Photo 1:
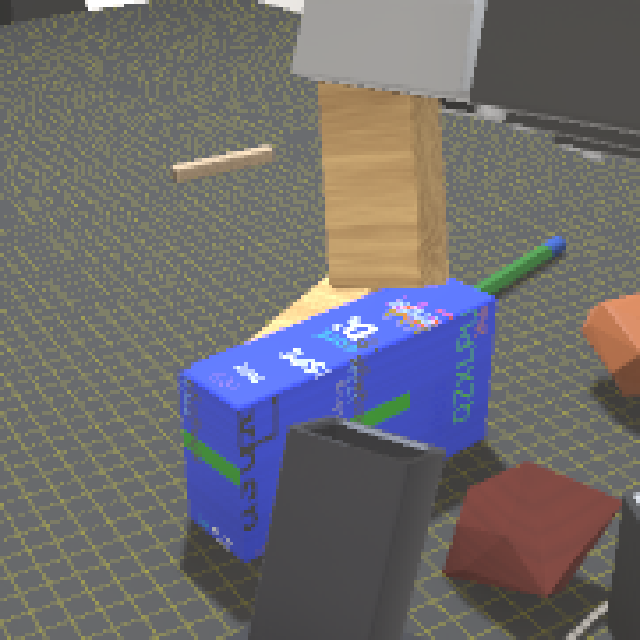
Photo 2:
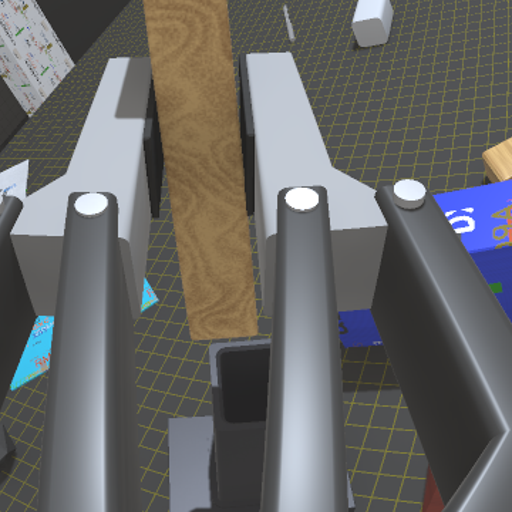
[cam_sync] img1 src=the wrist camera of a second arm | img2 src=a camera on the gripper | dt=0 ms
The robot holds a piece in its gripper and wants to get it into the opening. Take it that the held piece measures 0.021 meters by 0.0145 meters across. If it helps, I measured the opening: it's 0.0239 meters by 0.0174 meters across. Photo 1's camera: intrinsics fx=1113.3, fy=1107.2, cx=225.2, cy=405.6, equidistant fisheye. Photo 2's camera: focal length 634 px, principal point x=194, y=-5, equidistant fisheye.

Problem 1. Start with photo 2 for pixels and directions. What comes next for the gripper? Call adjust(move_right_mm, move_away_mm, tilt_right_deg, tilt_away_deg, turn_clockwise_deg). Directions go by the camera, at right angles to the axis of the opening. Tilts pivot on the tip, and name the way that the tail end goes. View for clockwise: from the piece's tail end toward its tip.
adjust(7.4, 1.8, 5, -13, -3)
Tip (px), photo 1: x=389, y=287
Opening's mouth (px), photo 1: x=368, y=438
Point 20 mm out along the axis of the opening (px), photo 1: x=386, y=349
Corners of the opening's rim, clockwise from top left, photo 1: x=302, y=428, x=338, y=419, x=433, y=448, x=402, y=459
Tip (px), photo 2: x=224, y=312
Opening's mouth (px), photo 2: x=254, y=382
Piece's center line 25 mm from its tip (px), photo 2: x=213, y=221
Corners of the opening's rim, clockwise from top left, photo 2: x=218, y=350, x=281, y=344, x=293, y=415, x=225, y=422
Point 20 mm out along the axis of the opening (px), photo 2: x=256, y=340
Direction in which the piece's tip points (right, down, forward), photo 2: [0.11, 0.98, 0.16]
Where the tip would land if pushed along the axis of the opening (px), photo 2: x=226, y=388
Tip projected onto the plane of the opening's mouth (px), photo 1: x=358, y=444
